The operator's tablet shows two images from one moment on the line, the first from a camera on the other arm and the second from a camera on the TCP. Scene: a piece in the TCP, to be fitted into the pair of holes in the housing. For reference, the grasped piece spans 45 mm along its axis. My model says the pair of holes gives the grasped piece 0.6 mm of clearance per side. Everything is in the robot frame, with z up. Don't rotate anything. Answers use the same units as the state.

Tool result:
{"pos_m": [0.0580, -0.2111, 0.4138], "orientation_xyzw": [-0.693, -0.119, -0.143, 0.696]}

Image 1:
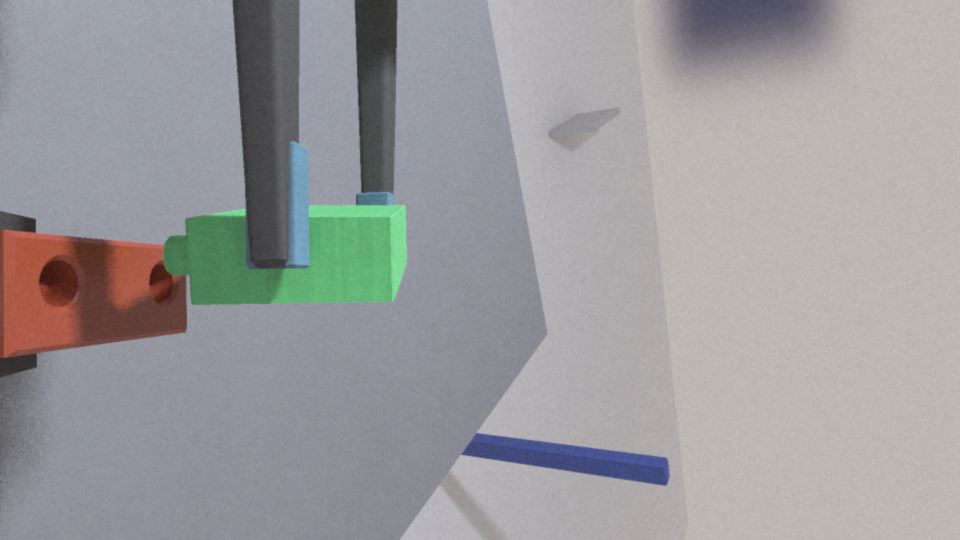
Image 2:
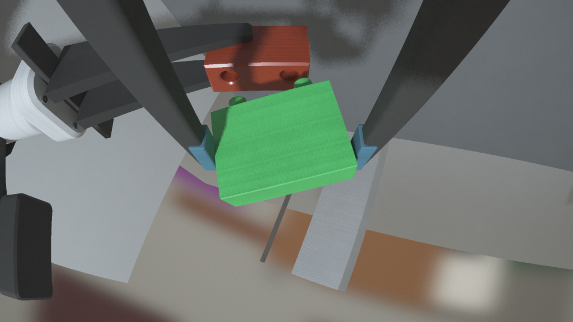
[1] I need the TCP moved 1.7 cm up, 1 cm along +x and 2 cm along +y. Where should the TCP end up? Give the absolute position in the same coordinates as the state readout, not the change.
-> [0.0680, -0.1911, 0.4308]
